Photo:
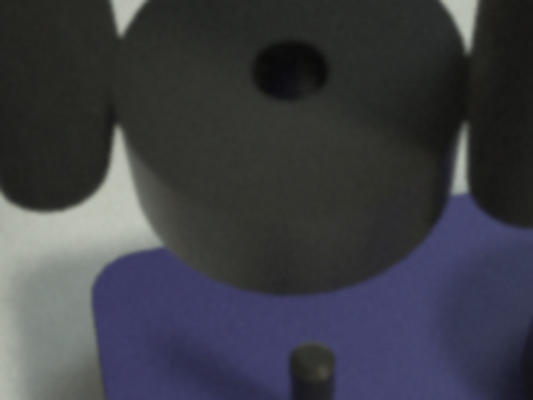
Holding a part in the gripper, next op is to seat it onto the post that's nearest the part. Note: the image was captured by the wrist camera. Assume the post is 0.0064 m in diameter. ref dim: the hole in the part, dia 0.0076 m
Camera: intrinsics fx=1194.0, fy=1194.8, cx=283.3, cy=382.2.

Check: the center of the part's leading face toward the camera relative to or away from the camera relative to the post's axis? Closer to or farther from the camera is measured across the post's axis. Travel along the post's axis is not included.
away
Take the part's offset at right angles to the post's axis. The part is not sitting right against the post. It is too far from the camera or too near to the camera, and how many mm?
Too far from the camera, by 1.7 mm.
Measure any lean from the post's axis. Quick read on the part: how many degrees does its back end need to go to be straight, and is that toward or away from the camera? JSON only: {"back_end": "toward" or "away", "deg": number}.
{"back_end": "away", "deg": 3.2}
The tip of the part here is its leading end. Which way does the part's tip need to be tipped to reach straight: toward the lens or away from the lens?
Toward the lens, by 3.2°.
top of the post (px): [312, 356]
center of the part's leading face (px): [293, 157]
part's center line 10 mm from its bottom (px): [291, 96]
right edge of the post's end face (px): [326, 355]
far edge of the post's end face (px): [311, 343]
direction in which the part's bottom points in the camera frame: [0.03, 0.44, 0.90]
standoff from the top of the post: 39.3 mm
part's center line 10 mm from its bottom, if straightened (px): [291, 92]
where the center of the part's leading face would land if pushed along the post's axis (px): [299, 345]
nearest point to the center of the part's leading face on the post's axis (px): [310, 169]
